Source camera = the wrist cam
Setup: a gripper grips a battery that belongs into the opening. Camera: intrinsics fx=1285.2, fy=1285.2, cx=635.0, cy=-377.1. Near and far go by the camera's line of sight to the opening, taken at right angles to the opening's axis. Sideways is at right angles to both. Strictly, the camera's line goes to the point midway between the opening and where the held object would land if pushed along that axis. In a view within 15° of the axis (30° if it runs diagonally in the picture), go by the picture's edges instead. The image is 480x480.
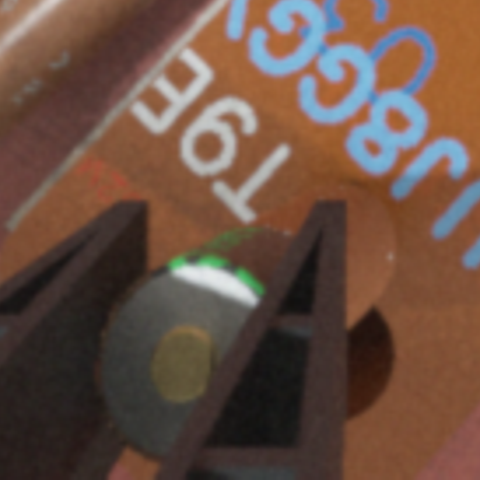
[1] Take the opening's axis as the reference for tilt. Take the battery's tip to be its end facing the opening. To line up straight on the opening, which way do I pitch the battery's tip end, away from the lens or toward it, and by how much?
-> Toward the lens, 8°
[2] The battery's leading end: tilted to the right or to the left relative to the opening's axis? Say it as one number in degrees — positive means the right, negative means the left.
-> 7
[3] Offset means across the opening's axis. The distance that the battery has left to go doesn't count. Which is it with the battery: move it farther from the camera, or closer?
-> Move it farther from the camera, 11.9 mm.
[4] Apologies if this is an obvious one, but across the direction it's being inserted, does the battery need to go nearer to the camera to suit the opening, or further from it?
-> further
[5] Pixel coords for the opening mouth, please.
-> (330, 356)
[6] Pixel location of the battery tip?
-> (333, 251)
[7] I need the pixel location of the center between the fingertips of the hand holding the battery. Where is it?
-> (232, 305)
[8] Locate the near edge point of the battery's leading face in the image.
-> (364, 189)
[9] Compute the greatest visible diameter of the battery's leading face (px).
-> 140 px
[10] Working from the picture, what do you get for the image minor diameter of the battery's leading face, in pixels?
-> 124 px
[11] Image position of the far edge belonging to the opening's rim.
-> (301, 418)
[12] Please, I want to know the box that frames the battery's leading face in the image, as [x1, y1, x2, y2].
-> [270, 182, 396, 321]
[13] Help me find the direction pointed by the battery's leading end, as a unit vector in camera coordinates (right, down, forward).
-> [0.00, 0.30, 0.95]
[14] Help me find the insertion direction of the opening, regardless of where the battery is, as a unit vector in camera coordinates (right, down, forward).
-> [-0.04, 0.12, 0.99]
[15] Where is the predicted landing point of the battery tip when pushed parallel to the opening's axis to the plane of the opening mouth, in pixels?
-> (340, 238)
